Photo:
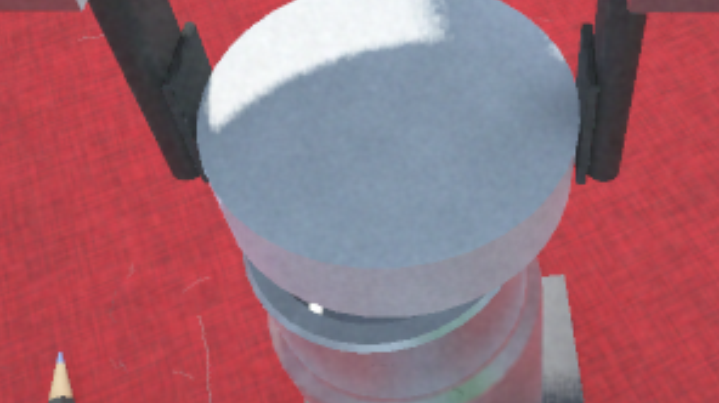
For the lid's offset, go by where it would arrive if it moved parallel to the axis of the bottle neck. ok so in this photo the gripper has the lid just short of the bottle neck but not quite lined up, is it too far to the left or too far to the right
too far to the right

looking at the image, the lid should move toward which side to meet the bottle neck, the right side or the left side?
the left side

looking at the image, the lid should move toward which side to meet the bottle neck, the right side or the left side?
the left side

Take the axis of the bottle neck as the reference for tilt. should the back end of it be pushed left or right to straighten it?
left

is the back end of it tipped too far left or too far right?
right
